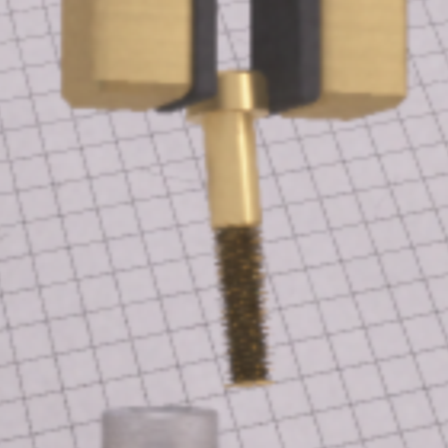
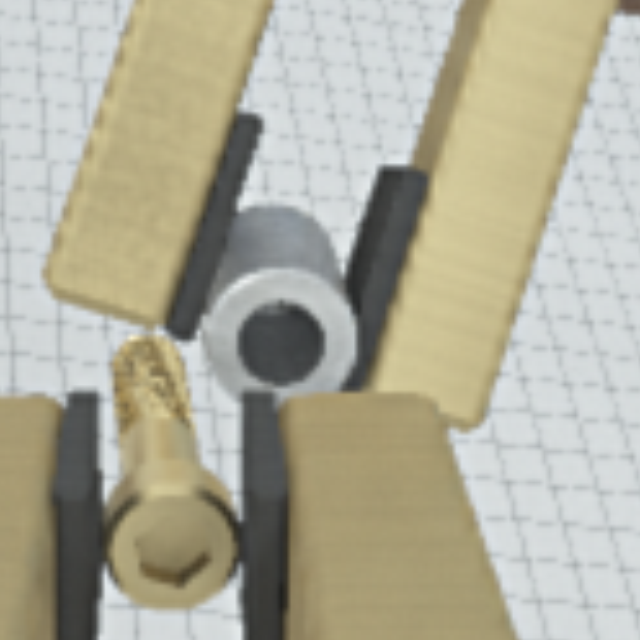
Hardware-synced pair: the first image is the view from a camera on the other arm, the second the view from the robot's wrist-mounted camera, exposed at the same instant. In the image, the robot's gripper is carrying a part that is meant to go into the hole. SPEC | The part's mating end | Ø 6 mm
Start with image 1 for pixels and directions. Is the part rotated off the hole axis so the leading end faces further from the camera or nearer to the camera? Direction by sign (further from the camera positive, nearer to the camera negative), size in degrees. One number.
-2.3
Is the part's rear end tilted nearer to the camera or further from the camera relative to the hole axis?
further
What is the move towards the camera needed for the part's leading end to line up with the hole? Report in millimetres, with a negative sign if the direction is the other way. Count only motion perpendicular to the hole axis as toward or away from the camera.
4.9
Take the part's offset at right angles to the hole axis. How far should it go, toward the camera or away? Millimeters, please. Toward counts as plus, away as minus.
+4.9 mm
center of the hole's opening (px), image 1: (159,409)
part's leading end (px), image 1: (249,386)
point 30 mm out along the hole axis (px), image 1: (159,126)
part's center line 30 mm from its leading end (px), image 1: (227,114)
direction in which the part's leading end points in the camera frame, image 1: [0.08, 0.99, -0.10]
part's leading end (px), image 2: (147,367)
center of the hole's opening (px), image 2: (281,343)
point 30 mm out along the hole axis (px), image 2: (300,469)
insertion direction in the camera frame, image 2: [-0.03, -0.16, 0.99]
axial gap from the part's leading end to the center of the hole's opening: 2.2 mm
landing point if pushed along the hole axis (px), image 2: (148,358)
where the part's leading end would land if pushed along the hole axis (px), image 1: (249,406)
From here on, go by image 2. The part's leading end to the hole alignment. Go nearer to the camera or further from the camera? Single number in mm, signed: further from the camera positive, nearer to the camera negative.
-0.6
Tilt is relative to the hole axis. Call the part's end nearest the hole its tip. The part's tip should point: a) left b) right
b
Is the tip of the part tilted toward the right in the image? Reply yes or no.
no
